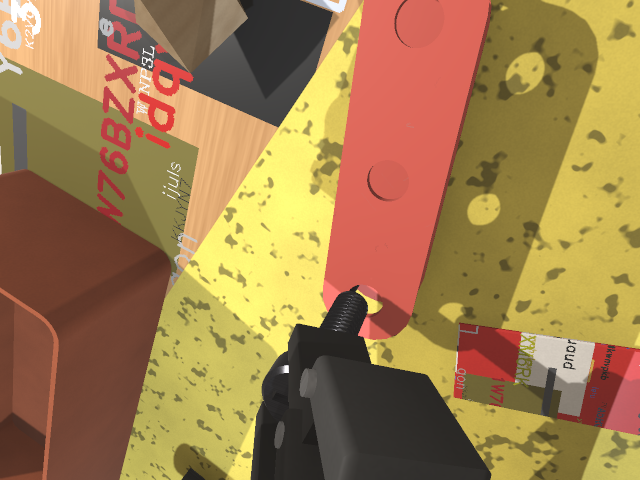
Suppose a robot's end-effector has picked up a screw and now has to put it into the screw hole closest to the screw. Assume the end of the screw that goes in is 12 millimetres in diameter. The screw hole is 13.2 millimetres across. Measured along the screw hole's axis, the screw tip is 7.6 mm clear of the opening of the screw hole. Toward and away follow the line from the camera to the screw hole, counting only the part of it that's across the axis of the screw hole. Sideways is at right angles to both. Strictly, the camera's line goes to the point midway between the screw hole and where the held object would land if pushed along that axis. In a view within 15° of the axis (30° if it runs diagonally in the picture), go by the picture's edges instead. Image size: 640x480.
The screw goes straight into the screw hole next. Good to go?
Not yet. Swing the screw's rear end 2° left, pivoting on its tip. Shift the screw 3.1 mm right and 1.1 mm to the far side. Then slide it straight in.
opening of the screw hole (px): (364, 301)
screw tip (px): (351, 305)
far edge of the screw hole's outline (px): (356, 314)
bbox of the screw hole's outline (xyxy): [346, 284, 382, 317]
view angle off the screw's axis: 36°
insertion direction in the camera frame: [0.35, -0.36, 0.86]
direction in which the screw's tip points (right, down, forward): [0.32, -0.39, 0.86]
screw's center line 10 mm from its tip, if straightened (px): (342, 320)
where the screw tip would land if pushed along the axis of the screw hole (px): (358, 294)
